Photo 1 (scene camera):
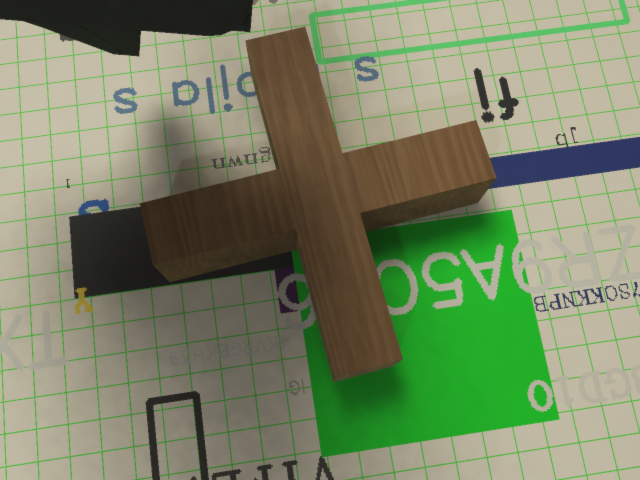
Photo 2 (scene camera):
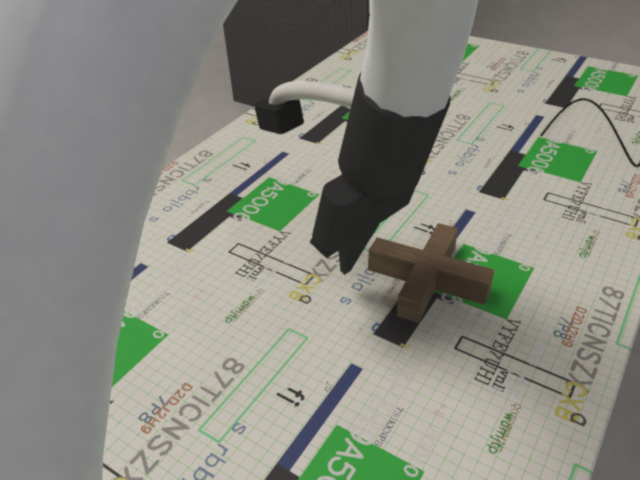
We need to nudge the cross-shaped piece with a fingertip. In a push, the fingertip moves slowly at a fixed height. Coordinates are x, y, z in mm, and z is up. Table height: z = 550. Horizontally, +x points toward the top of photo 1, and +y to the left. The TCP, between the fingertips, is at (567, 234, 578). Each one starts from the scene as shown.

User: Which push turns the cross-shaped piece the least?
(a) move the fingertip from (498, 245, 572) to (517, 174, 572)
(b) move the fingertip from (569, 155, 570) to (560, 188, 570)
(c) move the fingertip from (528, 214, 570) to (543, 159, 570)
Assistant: (a)
